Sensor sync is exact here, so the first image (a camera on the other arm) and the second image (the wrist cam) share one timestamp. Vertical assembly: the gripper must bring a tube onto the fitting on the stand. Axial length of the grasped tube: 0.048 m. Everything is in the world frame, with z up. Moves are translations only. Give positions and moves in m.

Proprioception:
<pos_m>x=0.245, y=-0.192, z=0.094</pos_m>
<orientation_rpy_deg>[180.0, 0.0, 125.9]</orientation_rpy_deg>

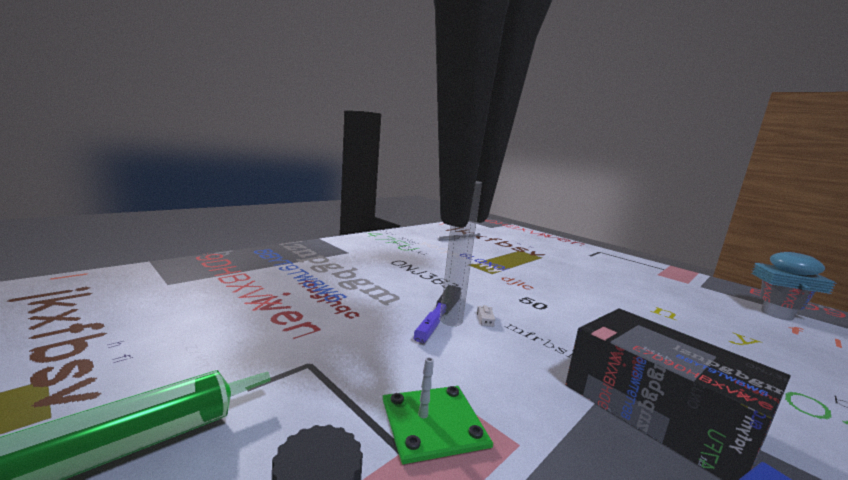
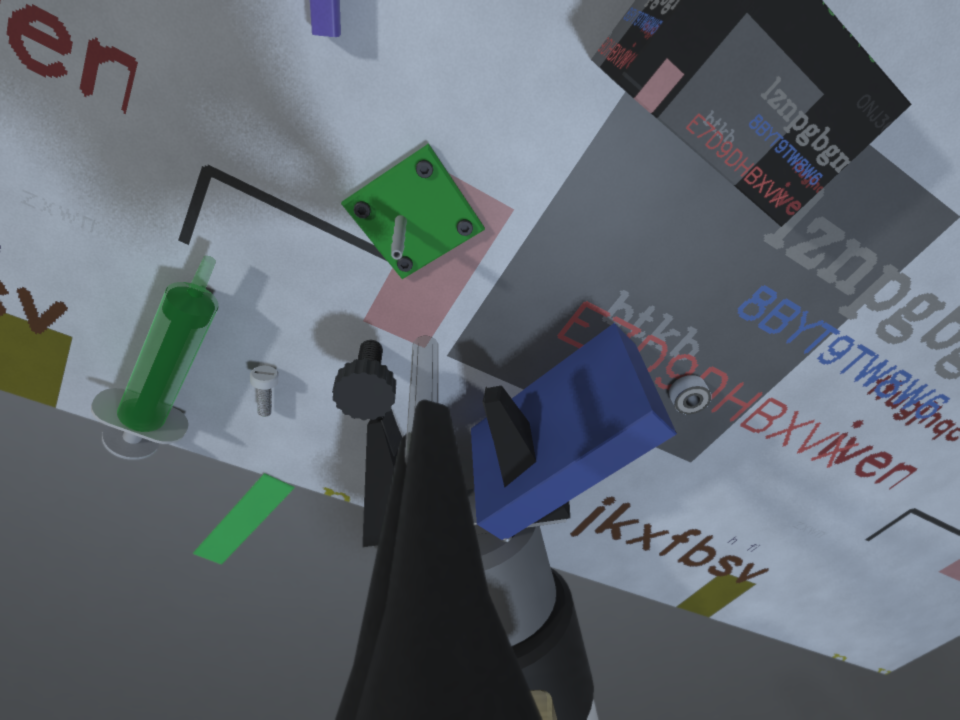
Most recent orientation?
[180.0, 0.0, 125.9]

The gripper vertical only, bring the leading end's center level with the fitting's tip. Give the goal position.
x=0.245, y=-0.192, z=0.066
